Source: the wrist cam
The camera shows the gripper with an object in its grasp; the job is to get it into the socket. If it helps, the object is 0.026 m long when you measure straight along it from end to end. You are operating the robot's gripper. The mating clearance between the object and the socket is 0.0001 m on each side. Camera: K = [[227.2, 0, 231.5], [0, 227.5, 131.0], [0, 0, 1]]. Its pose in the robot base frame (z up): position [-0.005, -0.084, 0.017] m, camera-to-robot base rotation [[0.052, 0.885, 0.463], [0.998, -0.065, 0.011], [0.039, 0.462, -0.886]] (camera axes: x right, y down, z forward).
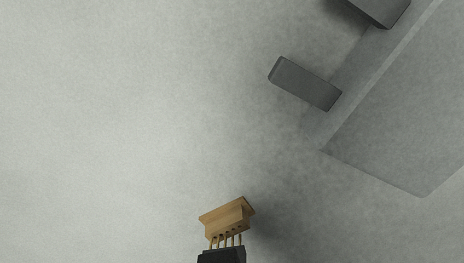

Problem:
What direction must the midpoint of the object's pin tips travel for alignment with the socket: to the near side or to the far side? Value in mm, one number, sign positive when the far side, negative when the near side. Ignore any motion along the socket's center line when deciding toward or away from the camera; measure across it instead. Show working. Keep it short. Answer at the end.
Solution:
Tip at x=225, y=236, socket at x=227, y=232
Gap along the axis ≈ 1.4 mm
Pushed straight in, it lands at x=225, y=233
Its miss has a component of 0.7 px to the far side
Scale that way ≈ 1.93 px/mm
Offset = 0.7 / 1.93 = 0.4 mm
So: -0.4

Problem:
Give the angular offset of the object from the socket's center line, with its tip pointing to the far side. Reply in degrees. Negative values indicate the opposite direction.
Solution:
7

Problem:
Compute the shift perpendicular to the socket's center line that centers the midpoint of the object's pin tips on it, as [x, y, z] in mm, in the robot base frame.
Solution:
[-0.4, 0.6, 0.0]

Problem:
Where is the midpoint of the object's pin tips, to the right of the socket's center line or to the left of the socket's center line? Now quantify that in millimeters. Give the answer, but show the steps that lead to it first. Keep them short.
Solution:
Tip at x=225, y=236, socket at x=227, y=232
Gap along the axis ≈ 1.4 mm
Pushed straight in, it lands at x=225, y=233
Its miss has a component of 1.7 px left
Scale that way ≈ 2.83 px/mm
Offset = 1.7 / 2.83 = 0.6 mm
So: 0.6 mm left

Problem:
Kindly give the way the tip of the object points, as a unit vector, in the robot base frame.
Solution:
[0.12, 0.08, -0.99]

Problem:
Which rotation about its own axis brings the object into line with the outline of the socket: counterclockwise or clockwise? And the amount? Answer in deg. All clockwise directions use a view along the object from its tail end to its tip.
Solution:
18° counterclockwise

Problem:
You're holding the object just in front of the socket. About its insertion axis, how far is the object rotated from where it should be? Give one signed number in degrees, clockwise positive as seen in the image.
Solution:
+18°

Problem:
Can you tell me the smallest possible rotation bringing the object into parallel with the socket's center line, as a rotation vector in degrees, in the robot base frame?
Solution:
[-4, 7, 0]

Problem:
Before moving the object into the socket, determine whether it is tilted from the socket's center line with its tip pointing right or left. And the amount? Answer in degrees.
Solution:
5° right

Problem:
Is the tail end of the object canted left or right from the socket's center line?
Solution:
Left
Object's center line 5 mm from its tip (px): x=224, y=248
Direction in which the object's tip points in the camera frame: [0.04, -0.35, 0.93]
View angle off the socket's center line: 51°
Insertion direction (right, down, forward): [-0.04, -0.46, 0.89]
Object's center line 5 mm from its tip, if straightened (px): x=226, y=249
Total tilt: 8°
